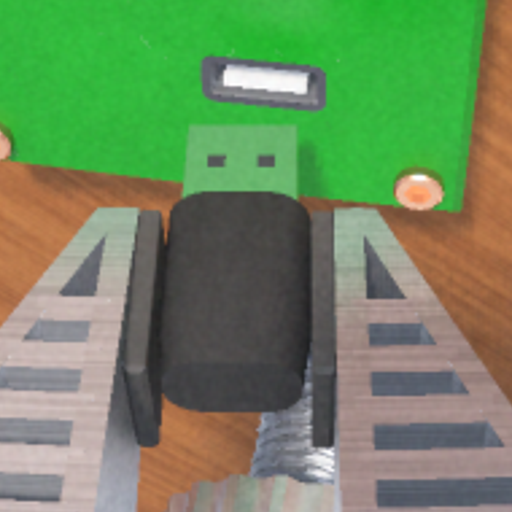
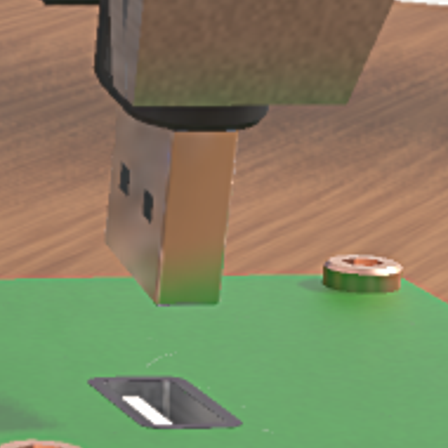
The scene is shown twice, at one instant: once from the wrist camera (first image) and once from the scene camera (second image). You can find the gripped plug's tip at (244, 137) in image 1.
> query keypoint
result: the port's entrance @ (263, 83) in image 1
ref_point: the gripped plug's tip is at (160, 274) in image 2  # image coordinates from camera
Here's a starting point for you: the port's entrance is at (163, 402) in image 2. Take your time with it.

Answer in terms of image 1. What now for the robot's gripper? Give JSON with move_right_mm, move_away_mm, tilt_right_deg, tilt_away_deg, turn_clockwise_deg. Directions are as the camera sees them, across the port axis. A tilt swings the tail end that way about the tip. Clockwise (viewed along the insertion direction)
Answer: {"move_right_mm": 0.6, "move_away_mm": -0.6, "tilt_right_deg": -8, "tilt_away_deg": 2, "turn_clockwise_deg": 0}
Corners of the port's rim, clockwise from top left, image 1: (209, 62), (316, 73), (316, 104), (211, 93)
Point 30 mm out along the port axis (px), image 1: (211, 287)
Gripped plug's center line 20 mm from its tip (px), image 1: (237, 280)
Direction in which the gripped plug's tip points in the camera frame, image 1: [0.00, -0.65, 0.76]
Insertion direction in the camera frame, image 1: [0.15, -0.64, 0.76]
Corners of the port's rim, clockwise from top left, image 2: (101, 381), (169, 380), (227, 423), (156, 425)
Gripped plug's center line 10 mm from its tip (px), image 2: (175, 128)
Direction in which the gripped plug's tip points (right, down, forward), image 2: [-0.07, 0.88, 0.46]
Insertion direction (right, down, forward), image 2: [-0.04, 0.94, 0.33]
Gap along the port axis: 8.5 mm
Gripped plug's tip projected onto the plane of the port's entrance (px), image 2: (153, 399)
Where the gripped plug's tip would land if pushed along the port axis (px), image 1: (257, 86)

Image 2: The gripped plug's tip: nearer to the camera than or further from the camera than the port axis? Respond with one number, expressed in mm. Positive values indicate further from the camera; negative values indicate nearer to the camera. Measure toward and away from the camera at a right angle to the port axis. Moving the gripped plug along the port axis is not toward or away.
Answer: 0.5

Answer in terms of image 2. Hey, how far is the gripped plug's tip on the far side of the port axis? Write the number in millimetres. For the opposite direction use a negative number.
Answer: 0.5
